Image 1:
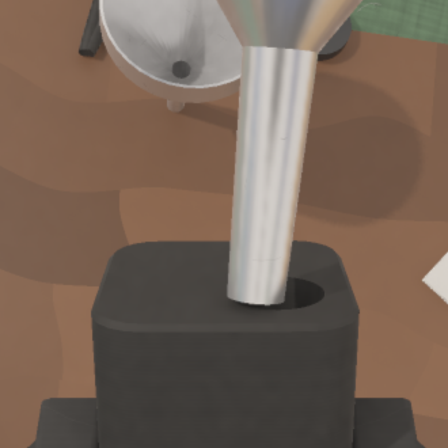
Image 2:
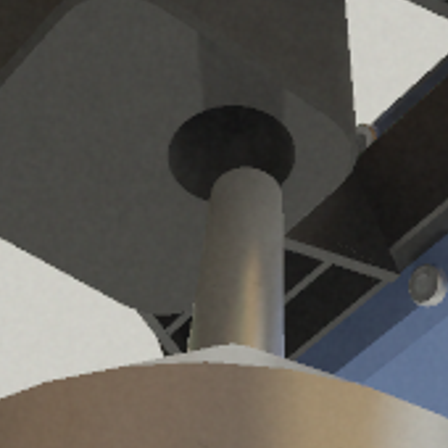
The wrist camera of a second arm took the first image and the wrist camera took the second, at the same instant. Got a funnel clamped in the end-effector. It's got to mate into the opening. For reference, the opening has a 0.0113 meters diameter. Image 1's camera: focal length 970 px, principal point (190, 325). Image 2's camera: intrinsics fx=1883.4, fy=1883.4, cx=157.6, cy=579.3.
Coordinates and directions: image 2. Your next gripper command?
Tilt the funnel's back end 3° right and 10° to the far side, pivoting on its tip. Shift the funnel 1.2 mm left and 4.4 mm to the near side. Then slide it straight in.
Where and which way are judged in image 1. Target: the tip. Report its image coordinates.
(255, 297)
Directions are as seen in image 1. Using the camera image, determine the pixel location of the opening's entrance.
(276, 292)
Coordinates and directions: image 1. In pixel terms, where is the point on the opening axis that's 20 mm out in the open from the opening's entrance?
(279, 120)
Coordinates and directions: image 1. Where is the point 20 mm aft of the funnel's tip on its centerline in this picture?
(273, 117)
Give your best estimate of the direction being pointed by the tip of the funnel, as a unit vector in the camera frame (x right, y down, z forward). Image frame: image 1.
[-0.08, 0.97, 0.23]
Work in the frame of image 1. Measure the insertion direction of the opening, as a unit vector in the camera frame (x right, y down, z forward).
[0.02, 0.93, 0.38]
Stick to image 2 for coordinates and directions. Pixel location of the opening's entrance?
(231, 156)
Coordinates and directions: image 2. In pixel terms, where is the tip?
(246, 198)
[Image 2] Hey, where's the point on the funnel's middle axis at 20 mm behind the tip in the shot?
(237, 332)
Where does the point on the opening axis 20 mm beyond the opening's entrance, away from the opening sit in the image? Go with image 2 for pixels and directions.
(235, 320)
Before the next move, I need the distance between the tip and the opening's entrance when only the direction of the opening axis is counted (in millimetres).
0.7
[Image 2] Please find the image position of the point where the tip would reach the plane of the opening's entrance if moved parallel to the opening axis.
(246, 193)
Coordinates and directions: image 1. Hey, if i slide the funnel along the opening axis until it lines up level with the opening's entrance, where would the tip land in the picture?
(255, 304)
